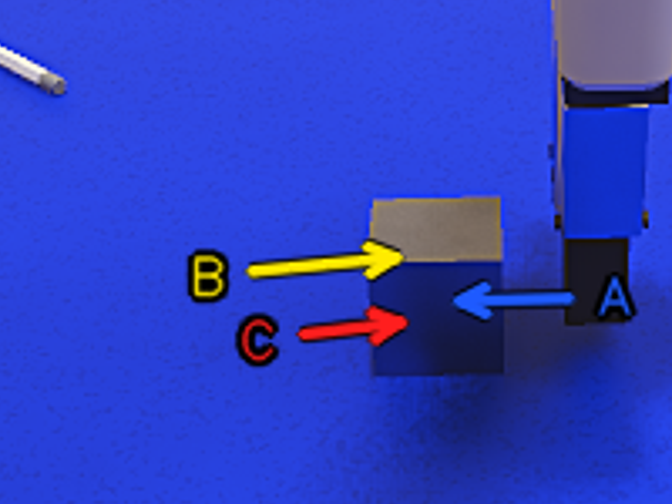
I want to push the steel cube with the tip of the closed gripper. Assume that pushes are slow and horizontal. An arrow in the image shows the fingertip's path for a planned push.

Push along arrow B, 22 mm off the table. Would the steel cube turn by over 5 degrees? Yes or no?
Yes
